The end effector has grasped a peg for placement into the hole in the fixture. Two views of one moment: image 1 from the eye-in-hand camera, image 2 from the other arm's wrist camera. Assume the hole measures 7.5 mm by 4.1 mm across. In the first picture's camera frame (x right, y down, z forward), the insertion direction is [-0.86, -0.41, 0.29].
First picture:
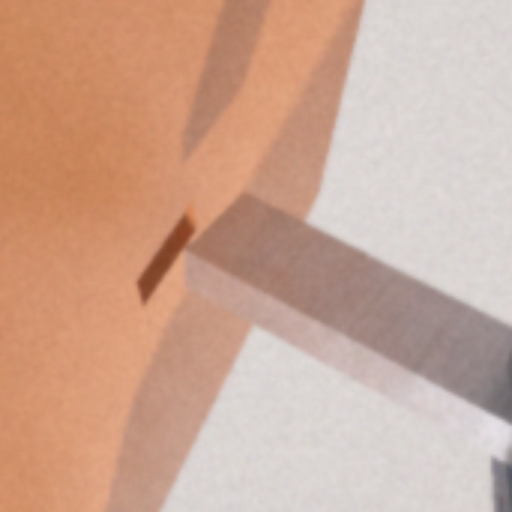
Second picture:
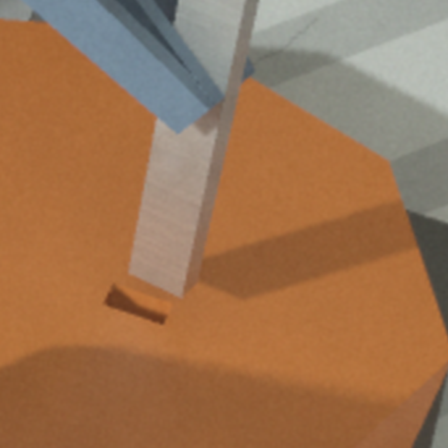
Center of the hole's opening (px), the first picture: (167, 254)
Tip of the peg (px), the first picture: (214, 238)
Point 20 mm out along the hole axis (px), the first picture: (415, 379)
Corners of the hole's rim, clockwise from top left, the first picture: (192, 201), (196, 229), (143, 307), (136, 281)
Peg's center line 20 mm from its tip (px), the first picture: (464, 370)
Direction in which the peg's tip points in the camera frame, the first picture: [-0.83, -0.42, 0.38]
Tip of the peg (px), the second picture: (162, 277)
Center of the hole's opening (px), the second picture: (137, 304)
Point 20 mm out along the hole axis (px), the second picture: (172, 171)
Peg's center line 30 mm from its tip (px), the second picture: (208, 51)
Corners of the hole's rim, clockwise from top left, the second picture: (112, 283), (172, 303), (163, 325), (102, 304)
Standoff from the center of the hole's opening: 3 mm
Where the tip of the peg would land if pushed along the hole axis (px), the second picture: (157, 296)
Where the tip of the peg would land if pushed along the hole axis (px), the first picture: (177, 220)

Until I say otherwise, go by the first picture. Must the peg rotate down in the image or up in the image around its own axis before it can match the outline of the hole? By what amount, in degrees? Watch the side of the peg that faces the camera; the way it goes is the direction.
Down, 15°

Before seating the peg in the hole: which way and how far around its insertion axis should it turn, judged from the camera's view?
counterclockwise 15°

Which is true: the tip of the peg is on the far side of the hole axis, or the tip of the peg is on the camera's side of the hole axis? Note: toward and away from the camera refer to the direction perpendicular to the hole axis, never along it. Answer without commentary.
Camera's side

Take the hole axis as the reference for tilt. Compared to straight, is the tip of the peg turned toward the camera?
No

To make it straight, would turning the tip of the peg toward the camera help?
Yes
